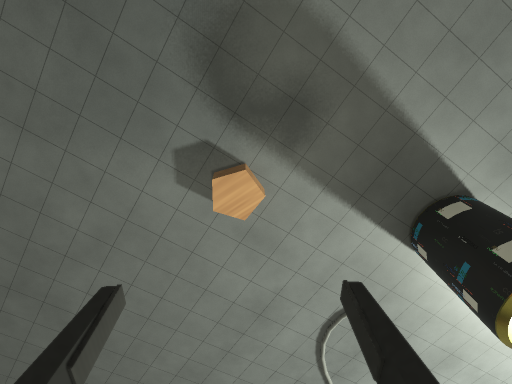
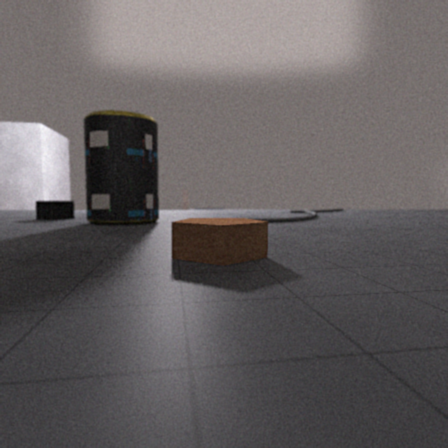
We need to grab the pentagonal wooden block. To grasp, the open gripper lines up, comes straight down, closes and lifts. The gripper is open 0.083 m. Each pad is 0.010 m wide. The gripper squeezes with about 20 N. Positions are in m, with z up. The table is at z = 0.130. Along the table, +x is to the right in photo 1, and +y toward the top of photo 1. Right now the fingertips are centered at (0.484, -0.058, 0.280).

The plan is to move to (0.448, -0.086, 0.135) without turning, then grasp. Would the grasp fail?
Yes
